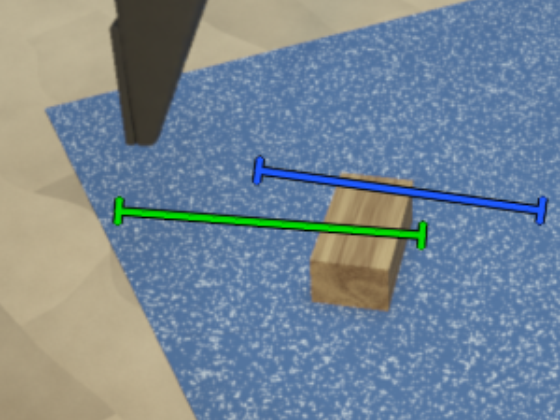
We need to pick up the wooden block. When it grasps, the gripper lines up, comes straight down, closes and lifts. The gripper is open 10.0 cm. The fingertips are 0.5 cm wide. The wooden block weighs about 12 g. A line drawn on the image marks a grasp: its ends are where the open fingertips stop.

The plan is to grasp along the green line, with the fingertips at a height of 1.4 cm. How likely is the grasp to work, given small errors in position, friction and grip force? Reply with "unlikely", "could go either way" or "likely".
likely
